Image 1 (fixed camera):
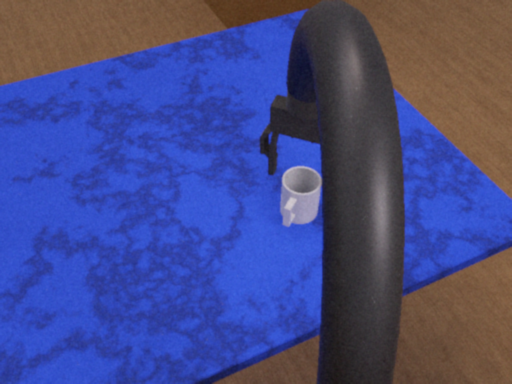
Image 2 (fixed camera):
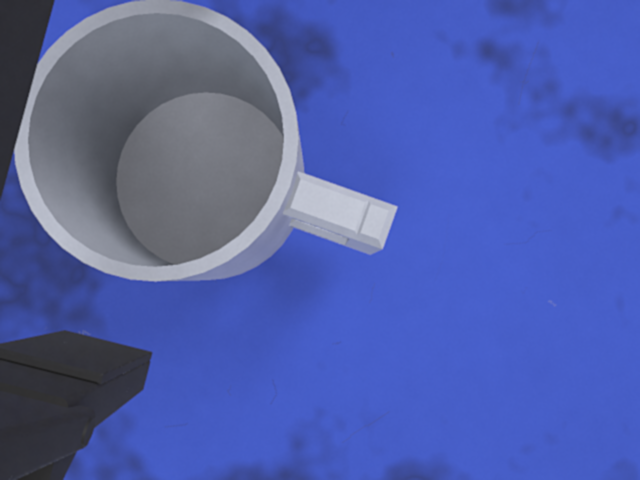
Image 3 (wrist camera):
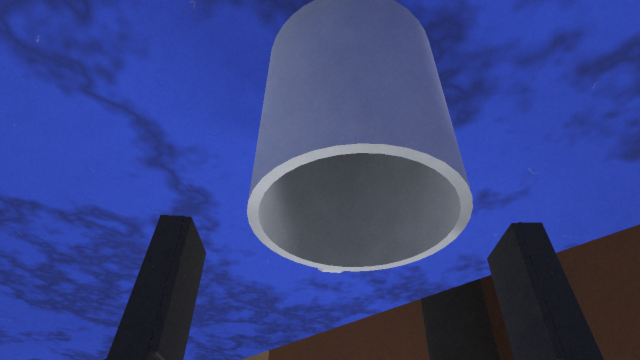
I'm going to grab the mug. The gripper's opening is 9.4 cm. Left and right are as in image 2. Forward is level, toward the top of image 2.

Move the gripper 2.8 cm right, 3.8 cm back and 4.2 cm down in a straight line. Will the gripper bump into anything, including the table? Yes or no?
Yes
